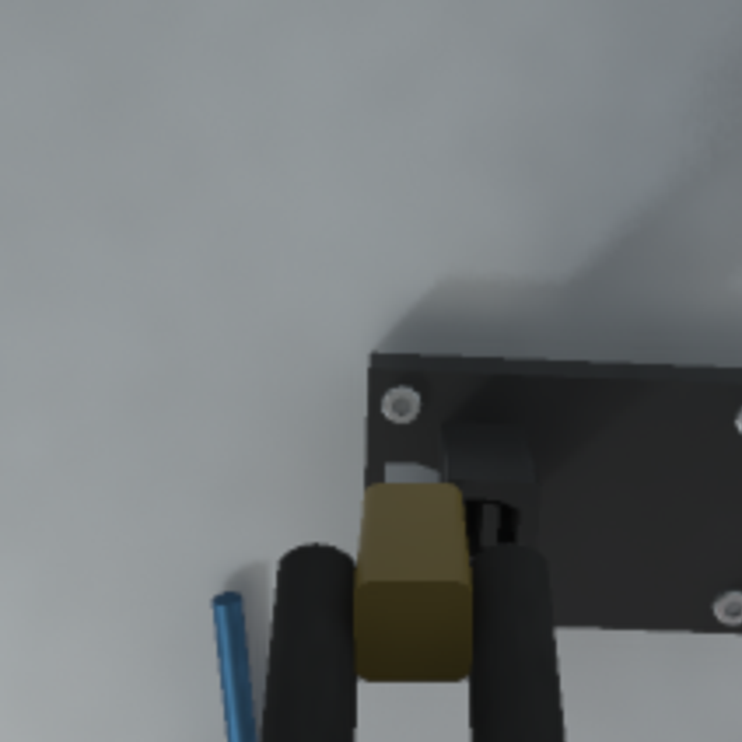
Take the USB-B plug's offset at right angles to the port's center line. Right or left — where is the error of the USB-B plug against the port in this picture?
Left

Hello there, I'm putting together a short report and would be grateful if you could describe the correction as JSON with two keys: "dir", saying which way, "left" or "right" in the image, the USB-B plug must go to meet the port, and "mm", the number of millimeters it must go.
{"dir": "right", "mm": 10.3}

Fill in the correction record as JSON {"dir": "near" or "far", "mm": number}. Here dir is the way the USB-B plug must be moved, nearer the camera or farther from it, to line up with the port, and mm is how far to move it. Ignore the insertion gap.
{"dir": "far", "mm": 7.1}

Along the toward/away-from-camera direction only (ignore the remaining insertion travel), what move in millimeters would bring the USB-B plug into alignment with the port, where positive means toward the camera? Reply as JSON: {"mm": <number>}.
{"mm": -7.1}
